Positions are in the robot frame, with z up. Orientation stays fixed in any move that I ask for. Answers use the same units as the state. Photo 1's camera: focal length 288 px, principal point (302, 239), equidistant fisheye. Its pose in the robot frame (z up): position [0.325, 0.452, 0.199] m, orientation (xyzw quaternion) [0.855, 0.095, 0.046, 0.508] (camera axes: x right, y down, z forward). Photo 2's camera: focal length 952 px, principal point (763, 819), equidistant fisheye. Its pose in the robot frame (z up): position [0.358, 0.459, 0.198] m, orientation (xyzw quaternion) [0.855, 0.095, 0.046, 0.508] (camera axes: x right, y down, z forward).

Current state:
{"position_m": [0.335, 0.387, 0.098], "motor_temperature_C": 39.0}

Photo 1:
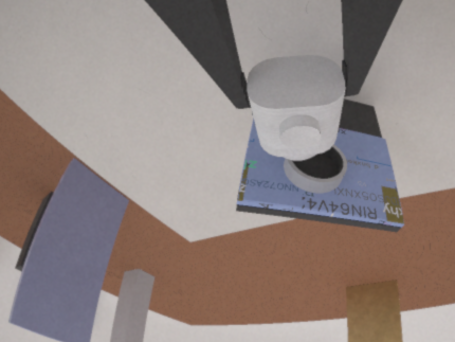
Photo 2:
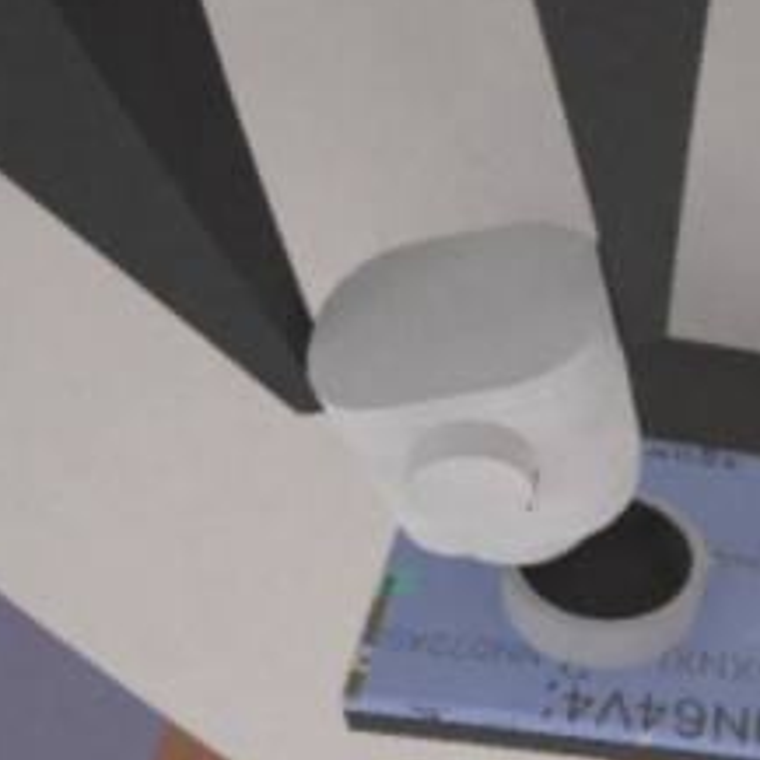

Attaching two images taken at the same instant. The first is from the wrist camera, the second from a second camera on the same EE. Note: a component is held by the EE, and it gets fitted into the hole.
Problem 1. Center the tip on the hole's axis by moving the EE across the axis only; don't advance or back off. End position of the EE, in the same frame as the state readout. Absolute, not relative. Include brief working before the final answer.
Now at [0.335, 0.387, 0.098]
Move by [0.013, 0.000, 0.000]
x: 0.335 + 0.013 = 0.348
y: 0.387 + 0.000 = 0.387
z: 0.098 + 0.000 = 0.098
=> [0.348, 0.387, 0.098]
